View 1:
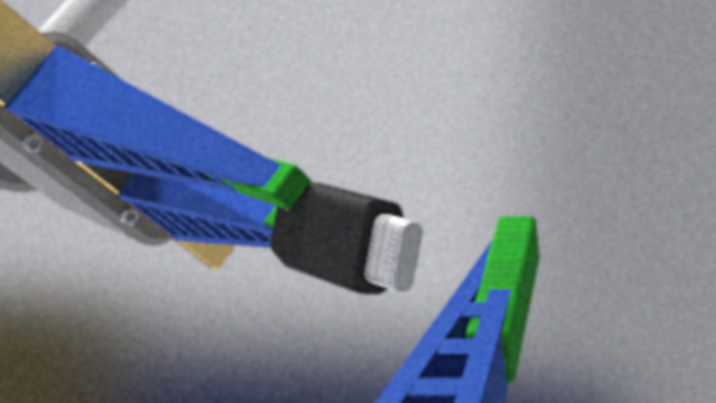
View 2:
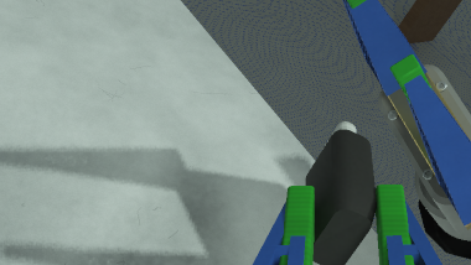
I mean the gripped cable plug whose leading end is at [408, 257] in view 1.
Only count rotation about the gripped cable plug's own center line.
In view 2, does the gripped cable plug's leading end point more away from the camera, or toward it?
away
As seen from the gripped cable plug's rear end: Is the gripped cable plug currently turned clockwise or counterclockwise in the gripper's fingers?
clockwise
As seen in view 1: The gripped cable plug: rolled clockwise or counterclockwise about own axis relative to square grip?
counterclockwise
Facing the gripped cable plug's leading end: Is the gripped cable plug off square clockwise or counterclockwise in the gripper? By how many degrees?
counterclockwise, 30°
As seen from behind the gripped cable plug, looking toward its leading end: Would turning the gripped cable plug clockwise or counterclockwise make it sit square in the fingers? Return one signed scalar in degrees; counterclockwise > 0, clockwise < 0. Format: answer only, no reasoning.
30
